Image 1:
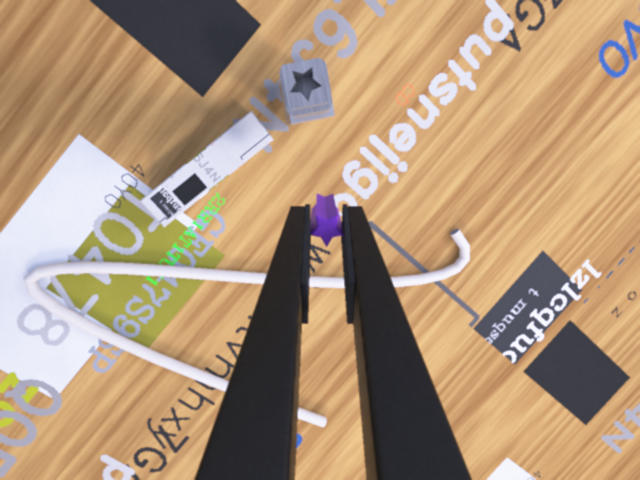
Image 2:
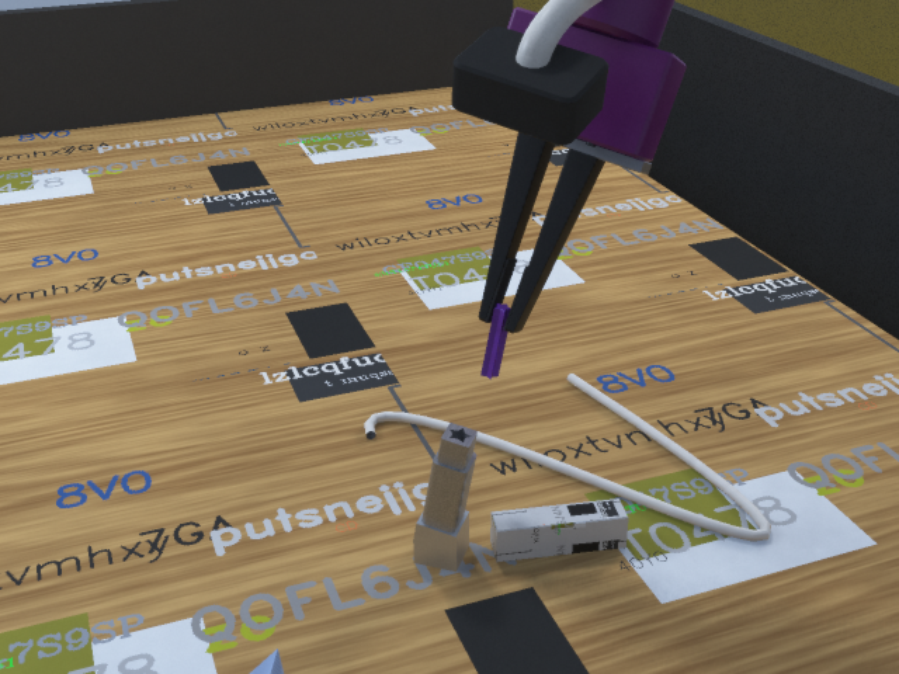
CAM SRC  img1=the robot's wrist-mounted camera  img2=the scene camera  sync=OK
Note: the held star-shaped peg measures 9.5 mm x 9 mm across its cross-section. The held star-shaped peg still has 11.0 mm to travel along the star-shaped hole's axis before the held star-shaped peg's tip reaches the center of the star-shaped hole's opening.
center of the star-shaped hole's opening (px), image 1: [304, 83]
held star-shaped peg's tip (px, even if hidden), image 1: [324, 204]
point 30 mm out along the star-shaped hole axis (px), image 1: [301, 72]
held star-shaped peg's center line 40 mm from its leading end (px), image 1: [326, 228]
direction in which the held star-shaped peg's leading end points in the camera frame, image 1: [0.00, -0.25, 0.97]
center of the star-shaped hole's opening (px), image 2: [459, 434]
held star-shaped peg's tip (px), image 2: [488, 374]
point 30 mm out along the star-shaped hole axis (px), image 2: [469, 384]
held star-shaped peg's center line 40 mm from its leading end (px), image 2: [502, 309]
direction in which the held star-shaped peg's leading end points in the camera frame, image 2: [-0.15, 0.85, 0.51]
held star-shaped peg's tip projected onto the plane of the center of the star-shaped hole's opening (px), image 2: [485, 392]
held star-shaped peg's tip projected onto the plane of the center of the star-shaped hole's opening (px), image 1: [324, 199]
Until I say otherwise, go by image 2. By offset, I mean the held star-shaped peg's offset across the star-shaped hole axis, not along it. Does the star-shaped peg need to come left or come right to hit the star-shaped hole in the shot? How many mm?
Left, 8.5 mm
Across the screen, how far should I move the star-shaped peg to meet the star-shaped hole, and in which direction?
8.5 mm to the left
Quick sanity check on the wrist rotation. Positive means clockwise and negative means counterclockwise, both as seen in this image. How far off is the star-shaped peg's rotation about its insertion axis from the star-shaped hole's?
10°
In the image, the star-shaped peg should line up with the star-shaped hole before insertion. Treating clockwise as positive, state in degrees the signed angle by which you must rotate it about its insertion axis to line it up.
-10°
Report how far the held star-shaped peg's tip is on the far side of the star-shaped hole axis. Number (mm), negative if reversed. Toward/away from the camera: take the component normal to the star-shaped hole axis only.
+42.0
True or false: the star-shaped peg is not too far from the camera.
False
